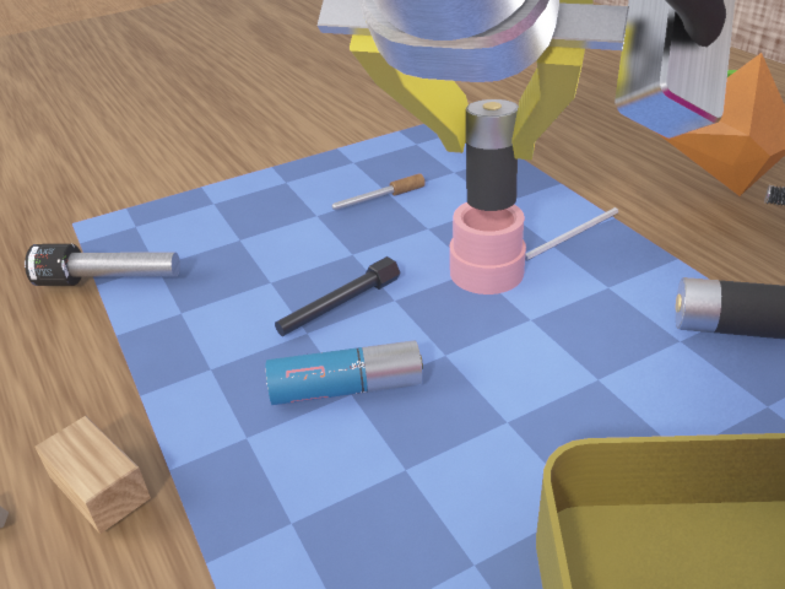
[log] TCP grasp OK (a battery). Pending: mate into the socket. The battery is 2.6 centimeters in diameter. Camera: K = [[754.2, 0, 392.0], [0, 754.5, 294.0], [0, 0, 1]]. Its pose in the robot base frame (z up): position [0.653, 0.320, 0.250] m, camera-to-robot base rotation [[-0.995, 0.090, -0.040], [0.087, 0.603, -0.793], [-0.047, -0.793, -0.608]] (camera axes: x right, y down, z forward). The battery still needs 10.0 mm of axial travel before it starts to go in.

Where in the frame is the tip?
(491, 200)

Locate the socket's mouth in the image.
(488, 216)

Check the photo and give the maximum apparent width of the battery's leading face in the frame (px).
50

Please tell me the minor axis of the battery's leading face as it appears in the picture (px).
22

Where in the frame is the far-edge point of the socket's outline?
(489, 203)

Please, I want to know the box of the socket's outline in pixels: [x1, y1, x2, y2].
[463, 203, 514, 229]

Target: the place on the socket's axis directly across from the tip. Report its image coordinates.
(489, 199)

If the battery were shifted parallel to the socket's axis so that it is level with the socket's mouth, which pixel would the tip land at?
(490, 216)

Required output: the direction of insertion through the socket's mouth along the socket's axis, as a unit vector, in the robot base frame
[0.00, 0.00, -1.00]

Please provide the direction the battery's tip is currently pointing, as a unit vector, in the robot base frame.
[-0.01, 0.09, -1.00]

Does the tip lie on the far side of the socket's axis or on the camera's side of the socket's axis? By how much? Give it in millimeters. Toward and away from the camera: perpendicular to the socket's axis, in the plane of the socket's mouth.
0.6 mm to the camera's side

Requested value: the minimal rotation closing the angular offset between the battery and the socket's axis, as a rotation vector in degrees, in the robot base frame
[-5, -1, 0]

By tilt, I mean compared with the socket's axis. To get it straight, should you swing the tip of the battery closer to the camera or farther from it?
farther

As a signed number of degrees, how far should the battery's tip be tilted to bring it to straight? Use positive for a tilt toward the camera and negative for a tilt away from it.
-4.8°

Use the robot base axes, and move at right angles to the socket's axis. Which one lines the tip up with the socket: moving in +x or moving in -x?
+x
